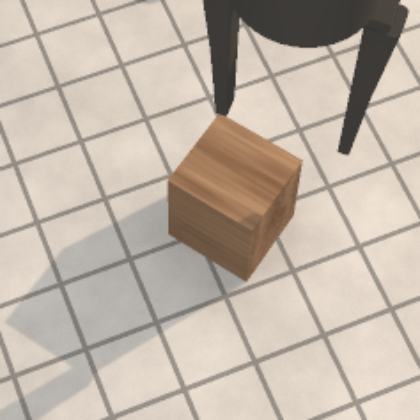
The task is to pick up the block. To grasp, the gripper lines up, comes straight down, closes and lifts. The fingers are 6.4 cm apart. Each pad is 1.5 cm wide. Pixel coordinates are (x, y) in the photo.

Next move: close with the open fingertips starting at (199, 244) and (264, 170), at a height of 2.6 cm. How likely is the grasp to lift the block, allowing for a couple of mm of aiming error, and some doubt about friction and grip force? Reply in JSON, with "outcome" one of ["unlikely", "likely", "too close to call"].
{"outcome": "likely"}
